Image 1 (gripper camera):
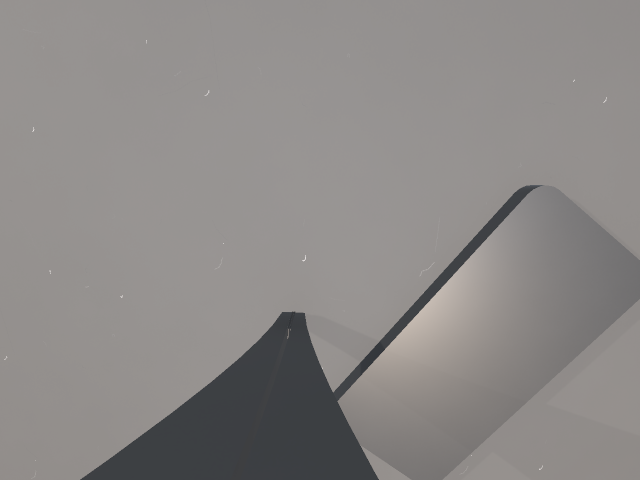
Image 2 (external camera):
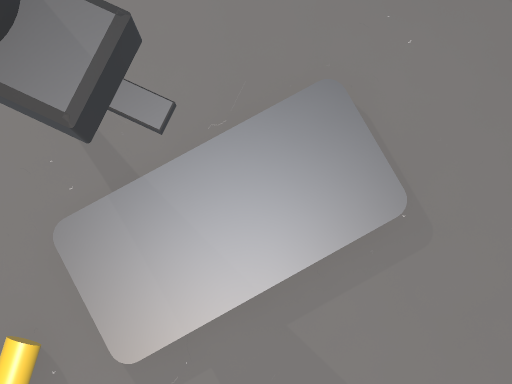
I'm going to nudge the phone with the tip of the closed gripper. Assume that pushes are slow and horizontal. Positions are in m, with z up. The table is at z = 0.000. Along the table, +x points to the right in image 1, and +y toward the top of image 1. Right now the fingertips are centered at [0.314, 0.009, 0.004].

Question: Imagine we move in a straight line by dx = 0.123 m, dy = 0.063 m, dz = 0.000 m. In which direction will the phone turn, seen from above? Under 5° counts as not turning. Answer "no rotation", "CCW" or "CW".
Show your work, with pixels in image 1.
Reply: The push goes from [293, 316] to [561, 191].
In image 1, it goes mostly right.
The center of mass is at [474, 348].
The push's line passes above the center of mass.
Pushing right, above the center of mass, turns it clockwise.
Answer: CW
